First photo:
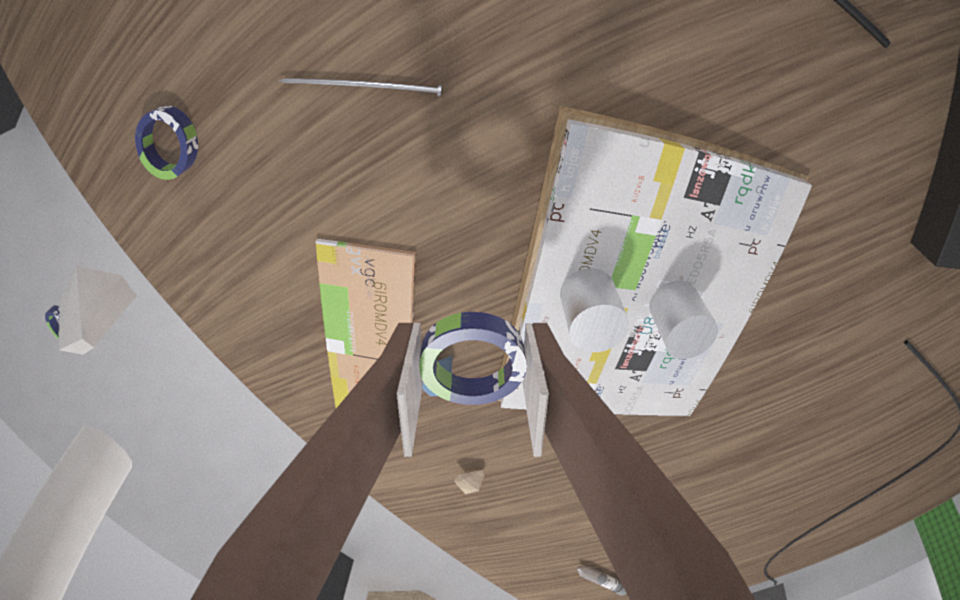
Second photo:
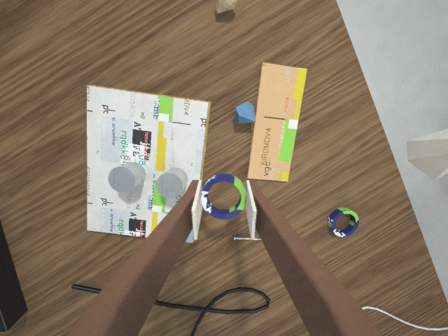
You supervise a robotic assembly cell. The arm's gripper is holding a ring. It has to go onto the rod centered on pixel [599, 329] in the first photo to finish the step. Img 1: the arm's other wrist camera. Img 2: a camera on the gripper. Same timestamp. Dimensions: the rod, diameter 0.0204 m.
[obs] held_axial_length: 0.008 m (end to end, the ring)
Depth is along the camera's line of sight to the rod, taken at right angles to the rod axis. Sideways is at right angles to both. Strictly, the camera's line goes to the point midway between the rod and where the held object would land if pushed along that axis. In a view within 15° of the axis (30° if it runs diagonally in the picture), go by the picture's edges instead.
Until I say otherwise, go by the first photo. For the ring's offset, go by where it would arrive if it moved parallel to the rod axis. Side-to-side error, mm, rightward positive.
-40.3 mm
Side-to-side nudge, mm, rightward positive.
40.3 mm
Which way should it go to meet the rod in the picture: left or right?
Right
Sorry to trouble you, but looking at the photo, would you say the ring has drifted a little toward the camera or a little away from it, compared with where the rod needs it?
toward
